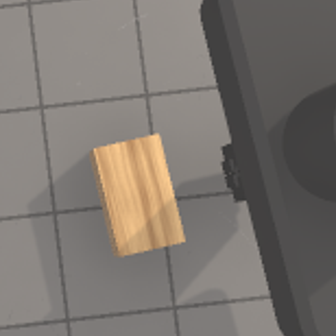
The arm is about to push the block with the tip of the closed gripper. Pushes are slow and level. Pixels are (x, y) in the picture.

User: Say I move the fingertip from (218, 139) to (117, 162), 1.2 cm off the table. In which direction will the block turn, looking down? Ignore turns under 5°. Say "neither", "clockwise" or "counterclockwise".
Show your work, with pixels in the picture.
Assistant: In the picture, it goes mostly left.
The center of mass is at (136, 196).
The push's line passes above the center of mass.
Pushing left, above the center of mass, turns it counterclockwise.
Answer: counterclockwise
